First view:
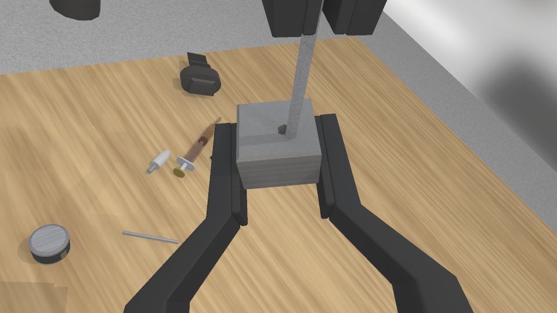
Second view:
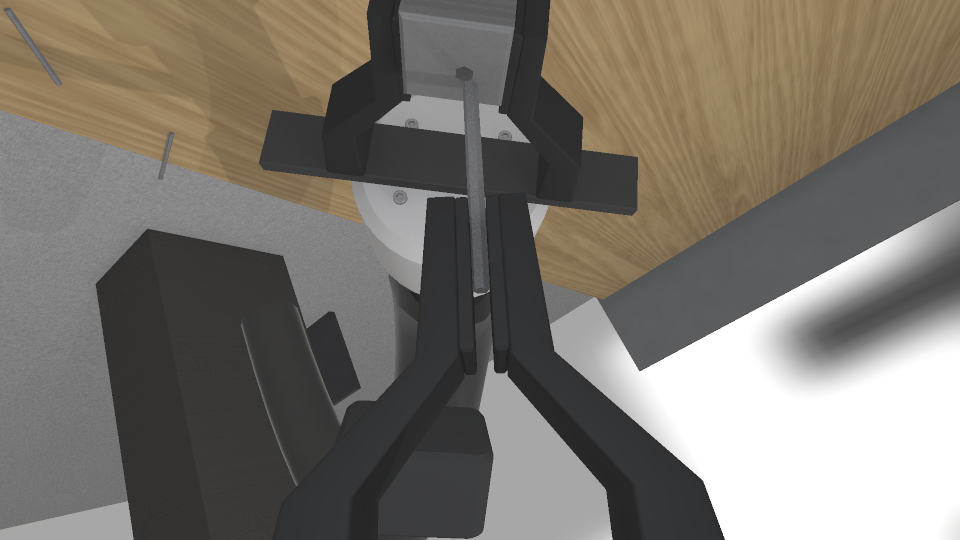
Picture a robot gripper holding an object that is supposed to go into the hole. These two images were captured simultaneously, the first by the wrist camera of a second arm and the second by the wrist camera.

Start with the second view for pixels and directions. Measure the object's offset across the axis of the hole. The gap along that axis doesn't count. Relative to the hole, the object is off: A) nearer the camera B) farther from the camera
B
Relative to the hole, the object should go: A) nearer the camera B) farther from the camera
A
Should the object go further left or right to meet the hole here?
left
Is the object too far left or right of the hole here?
right
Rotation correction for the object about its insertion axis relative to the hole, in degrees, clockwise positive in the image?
-13
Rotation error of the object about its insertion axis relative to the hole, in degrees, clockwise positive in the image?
+13
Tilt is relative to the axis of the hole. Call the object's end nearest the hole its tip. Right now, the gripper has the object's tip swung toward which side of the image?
Left
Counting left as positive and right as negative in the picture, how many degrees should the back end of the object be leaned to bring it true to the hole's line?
8°
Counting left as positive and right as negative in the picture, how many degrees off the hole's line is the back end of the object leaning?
-8°
